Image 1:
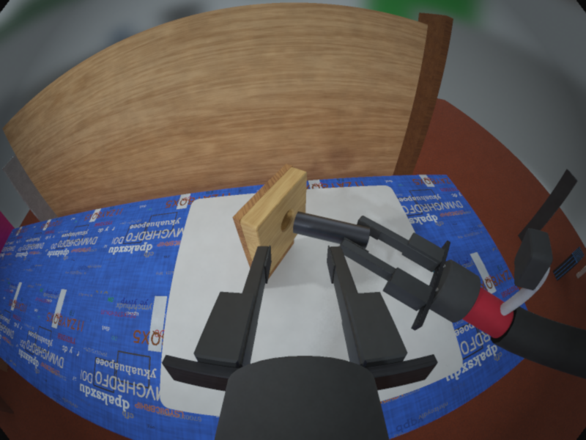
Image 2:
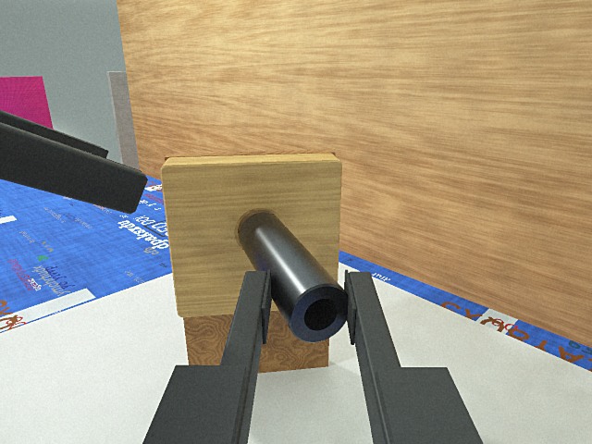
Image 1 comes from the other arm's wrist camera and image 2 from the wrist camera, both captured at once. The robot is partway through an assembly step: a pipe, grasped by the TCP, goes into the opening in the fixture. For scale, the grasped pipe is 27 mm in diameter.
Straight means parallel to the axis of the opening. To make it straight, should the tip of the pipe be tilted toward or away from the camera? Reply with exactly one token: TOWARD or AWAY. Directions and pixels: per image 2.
AWAY
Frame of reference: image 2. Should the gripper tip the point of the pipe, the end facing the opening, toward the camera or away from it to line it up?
Away from it
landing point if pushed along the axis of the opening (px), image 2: [260, 226]
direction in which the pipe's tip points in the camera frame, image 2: [-0.34, -0.34, 0.88]
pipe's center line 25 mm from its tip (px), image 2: [274, 251]
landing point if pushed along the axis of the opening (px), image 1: [287, 218]
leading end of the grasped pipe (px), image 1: [296, 222]
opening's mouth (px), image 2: [260, 232]
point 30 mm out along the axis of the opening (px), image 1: [309, 229]
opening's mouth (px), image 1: [287, 220]
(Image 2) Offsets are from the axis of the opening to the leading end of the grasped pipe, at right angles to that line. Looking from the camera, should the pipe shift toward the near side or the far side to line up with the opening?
Far side
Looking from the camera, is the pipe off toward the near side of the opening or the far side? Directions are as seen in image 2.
Near side
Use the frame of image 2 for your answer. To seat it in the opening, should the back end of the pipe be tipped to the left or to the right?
left
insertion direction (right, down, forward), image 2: [-0.13, -0.35, 0.93]
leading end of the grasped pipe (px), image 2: [261, 234]
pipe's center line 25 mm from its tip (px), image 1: [316, 226]
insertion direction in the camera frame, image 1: [-0.86, -0.37, 0.34]
